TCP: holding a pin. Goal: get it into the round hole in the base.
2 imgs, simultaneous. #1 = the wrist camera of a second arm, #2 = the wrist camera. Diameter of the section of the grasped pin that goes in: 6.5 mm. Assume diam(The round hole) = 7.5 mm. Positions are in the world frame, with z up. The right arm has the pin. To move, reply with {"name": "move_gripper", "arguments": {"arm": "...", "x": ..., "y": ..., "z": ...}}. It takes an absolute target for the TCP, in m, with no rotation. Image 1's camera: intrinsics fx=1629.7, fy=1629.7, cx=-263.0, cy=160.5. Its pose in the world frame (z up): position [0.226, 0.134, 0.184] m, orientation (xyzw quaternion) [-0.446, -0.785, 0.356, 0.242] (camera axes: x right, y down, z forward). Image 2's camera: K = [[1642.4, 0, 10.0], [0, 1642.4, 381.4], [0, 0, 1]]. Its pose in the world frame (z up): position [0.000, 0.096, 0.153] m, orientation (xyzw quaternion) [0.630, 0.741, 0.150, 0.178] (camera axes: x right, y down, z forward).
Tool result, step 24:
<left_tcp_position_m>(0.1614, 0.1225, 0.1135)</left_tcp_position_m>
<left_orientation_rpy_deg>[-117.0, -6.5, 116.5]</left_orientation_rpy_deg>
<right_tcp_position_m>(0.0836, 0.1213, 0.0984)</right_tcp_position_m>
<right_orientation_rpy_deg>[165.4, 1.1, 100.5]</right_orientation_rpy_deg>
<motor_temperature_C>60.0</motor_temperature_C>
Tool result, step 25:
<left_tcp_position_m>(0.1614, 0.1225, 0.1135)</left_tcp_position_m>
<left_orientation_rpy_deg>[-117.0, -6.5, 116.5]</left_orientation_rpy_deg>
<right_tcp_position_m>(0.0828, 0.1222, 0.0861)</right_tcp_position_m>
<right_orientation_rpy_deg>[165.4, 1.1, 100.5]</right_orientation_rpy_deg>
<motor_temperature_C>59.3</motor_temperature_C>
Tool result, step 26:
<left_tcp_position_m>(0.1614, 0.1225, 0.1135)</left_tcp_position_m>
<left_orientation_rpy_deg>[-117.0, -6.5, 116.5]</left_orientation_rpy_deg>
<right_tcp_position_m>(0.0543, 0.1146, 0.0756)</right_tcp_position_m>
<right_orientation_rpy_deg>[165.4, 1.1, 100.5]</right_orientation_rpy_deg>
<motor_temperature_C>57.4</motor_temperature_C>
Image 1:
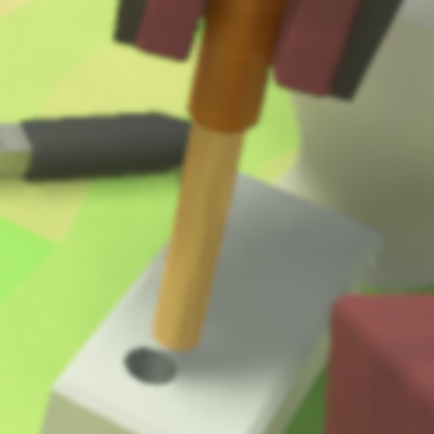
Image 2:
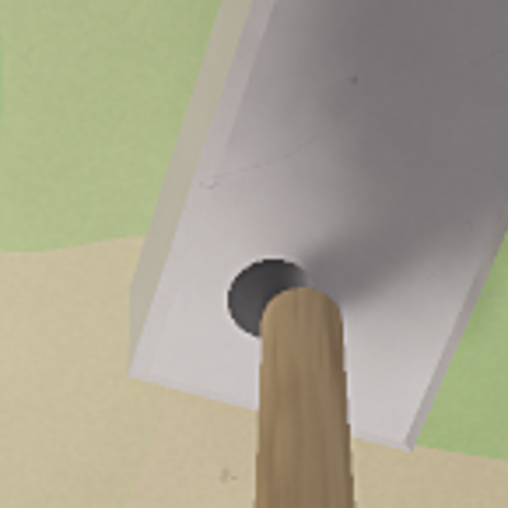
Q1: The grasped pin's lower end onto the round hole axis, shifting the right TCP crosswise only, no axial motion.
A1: {"name": "move_gripper", "arguments": {"arm": "right", "x": 0.0553, "y": 0.1127, "z": 0.0756}}
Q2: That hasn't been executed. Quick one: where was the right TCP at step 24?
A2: (0.0836, 0.1213, 0.0984)
